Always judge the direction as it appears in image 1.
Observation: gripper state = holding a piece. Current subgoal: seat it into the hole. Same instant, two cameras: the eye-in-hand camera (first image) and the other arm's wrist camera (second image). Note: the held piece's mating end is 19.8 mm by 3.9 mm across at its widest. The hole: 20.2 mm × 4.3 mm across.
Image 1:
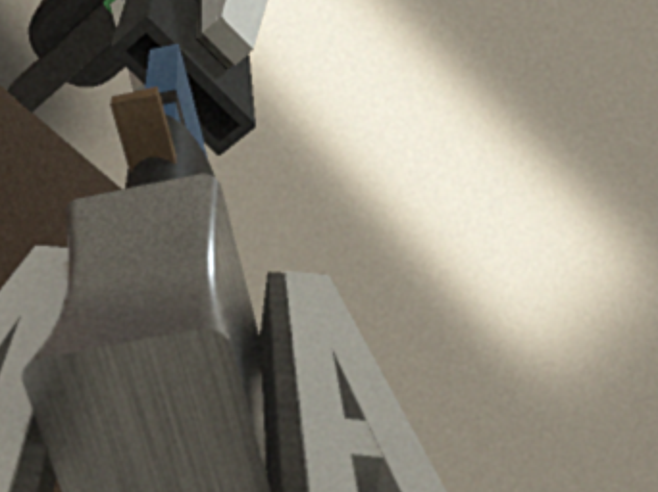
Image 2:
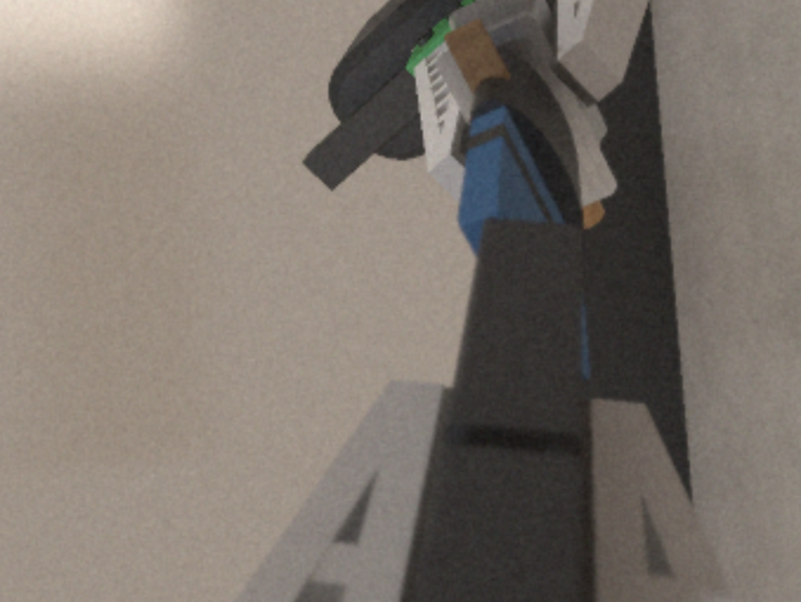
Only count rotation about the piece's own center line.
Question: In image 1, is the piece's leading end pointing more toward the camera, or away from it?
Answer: away
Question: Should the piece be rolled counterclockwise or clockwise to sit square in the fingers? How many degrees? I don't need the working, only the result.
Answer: 18° clockwise
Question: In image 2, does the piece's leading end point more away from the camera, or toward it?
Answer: toward
